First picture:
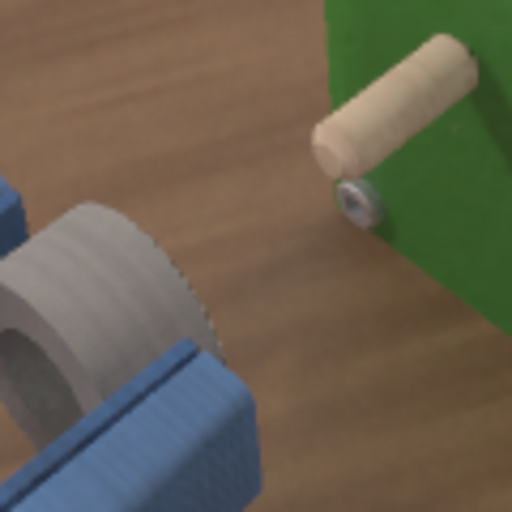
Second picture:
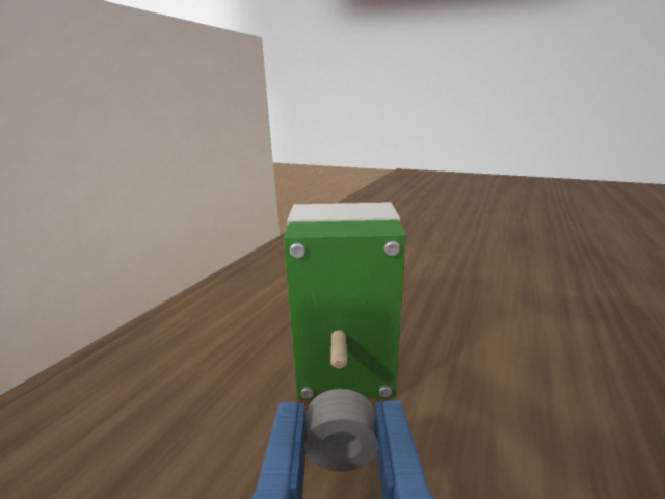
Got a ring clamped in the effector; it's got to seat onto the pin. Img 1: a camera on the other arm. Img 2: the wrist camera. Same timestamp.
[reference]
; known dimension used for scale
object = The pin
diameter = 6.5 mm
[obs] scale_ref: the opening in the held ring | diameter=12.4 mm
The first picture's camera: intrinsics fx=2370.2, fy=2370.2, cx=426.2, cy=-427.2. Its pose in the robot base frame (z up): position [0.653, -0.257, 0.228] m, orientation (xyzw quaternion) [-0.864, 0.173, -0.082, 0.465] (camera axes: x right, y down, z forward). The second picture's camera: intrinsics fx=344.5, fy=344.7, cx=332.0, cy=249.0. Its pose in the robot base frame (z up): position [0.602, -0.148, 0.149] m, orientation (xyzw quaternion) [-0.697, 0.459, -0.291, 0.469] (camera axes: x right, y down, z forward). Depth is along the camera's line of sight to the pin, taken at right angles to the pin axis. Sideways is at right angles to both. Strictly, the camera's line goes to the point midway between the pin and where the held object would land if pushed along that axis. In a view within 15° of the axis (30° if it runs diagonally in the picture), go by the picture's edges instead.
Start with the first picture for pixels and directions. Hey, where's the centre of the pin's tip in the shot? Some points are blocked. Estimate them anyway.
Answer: (327, 160)
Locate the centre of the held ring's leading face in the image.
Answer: (147, 307)
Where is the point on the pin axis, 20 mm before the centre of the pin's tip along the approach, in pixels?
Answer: (171, 281)
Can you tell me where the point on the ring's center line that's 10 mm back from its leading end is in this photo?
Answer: (61, 373)
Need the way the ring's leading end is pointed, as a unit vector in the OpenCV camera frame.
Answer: [0.69, -0.40, 0.60]
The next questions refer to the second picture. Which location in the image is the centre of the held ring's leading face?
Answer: (340, 413)
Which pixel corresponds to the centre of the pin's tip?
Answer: (339, 364)
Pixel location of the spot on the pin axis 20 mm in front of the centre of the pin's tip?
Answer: (339, 404)
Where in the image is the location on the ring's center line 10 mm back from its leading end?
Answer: (341, 440)
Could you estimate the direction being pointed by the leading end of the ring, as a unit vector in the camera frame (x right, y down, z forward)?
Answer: [0.00, -0.38, 0.92]
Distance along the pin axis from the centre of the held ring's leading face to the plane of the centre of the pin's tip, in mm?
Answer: 23.2 mm
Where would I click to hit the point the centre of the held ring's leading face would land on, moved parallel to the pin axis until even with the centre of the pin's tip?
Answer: (339, 365)
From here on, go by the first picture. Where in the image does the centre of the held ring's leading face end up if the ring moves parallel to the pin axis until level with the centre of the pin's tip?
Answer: (328, 166)
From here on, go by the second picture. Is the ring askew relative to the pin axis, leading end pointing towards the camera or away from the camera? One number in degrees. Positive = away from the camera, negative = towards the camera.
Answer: 1
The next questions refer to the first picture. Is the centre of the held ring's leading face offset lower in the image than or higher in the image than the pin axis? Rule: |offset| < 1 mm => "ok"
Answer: ok
